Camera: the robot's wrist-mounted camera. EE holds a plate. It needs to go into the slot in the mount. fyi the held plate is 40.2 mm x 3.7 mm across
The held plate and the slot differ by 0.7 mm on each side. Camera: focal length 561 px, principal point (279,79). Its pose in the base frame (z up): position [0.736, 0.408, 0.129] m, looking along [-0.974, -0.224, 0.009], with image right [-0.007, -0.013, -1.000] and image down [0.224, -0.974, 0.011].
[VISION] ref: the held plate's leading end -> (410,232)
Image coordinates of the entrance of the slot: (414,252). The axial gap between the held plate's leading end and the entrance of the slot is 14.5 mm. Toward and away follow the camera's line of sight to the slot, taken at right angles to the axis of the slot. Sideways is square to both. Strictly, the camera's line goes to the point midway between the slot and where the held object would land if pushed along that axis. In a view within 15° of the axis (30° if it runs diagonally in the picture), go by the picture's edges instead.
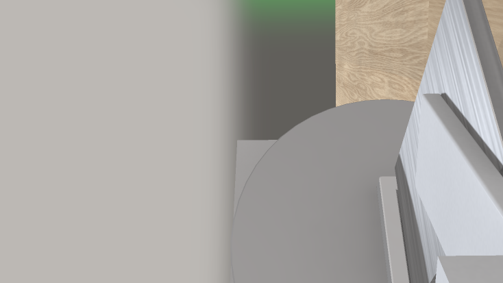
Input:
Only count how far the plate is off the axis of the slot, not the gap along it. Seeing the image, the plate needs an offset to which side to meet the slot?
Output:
The right
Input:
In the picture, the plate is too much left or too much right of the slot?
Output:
Too much left
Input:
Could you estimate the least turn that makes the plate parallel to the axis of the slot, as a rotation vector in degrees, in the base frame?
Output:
[0, 0, 1]
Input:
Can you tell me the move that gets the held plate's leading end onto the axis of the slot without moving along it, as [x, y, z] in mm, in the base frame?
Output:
[0.3, -0.3, -3.5]
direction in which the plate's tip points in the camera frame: [0.02, 0.61, 0.80]
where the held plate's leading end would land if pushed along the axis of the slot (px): (402,251)
